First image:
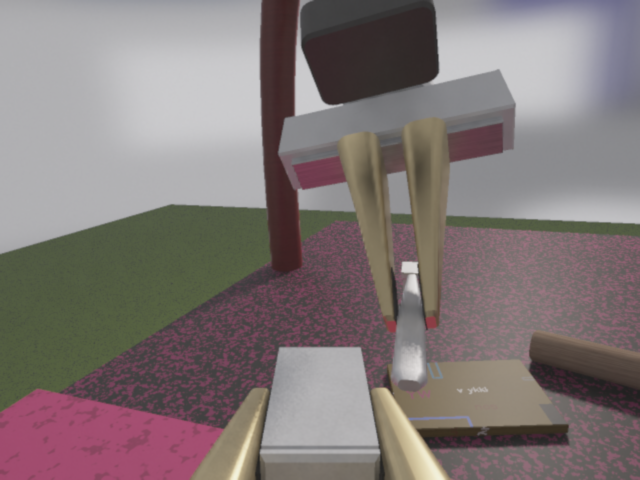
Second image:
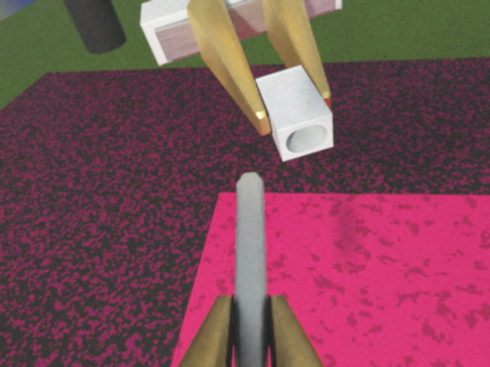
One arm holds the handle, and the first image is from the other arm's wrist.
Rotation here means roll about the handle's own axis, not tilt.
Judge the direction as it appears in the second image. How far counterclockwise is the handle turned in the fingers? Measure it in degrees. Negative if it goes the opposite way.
+11
